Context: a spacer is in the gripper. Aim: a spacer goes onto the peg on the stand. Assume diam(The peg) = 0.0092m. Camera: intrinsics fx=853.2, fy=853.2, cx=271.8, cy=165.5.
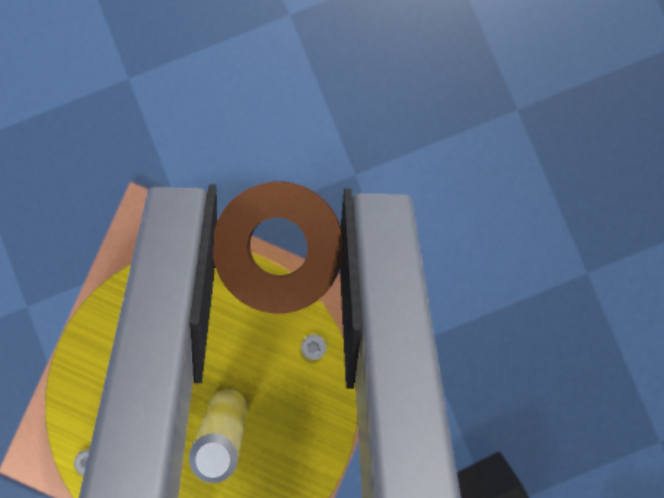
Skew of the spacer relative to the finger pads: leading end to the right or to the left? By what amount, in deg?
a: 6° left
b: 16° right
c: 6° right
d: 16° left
c
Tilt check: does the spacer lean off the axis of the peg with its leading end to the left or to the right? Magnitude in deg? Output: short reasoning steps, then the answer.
Leading end at (279, 245)
10 mm back along its center line: (273, 251)
If it were straight, that would be at (279, 246)
The difference has a component of 6.6 px to the left
At about 6.01 px/mm, that's 6.6 / 6.01 = 1.1 mm
Its tail end leans asin(1.1 / 10) = 6° that way, so its leading end points to the right
Answer: 6° right
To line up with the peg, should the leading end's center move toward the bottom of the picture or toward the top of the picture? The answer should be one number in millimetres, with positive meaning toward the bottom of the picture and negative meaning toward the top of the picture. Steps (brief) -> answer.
Leading end at (279, 245), peg at (212, 460)
Gap along the axis ≈ 11.3 mm
Pushed straight on, it lands at (279, 244)
Its miss has a component of 215.2 px toward the top of the picture
Scale that way ≈ 5.36 px/mm
Offset = 215.2 / 5.36 = 40.1 mm
Answer: 40.1
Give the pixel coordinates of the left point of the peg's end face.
(195, 460)
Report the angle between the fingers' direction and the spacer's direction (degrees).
37
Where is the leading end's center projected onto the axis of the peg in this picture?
(207, 477)
